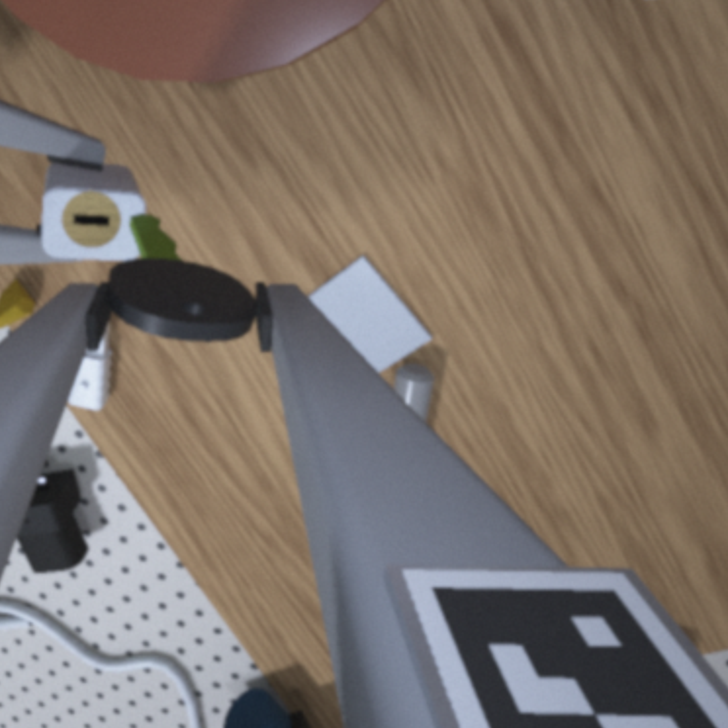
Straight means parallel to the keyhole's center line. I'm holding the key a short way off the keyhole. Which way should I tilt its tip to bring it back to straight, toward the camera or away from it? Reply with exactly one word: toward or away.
away
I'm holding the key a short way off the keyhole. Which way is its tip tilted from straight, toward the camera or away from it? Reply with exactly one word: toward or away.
toward
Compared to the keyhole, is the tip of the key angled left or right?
Left.
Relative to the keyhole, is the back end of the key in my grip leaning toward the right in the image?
Yes
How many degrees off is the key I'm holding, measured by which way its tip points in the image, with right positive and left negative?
-1.5°
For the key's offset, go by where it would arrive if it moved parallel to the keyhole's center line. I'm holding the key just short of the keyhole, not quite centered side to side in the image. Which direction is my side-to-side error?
Rightward.
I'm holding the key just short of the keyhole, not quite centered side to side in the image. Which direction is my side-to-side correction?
Leftward.
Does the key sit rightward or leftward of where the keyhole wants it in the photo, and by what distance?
Rightward, 12.9 mm
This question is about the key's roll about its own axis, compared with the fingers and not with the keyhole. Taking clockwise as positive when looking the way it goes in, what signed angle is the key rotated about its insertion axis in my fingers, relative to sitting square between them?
11.8°
